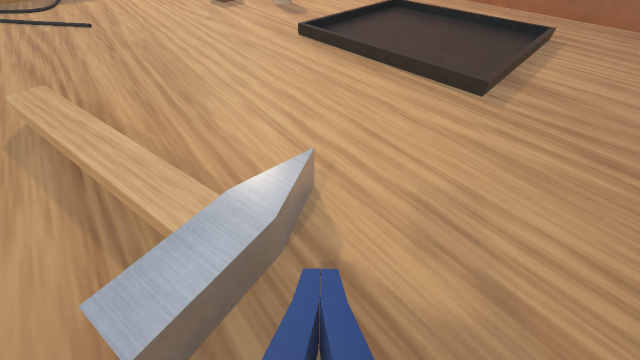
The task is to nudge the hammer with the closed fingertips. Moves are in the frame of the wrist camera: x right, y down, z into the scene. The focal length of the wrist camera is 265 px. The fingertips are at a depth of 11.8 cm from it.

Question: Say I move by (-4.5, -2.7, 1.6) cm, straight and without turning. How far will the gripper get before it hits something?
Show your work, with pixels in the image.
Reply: Path of the gripper's tip: (320, 288) to (232, 223)
Height above the table: 1.0 cm to 1.7 cm
After 2.2 cm, a finger hits the hammer at (266, 241).
Answer: About 2.2 cm
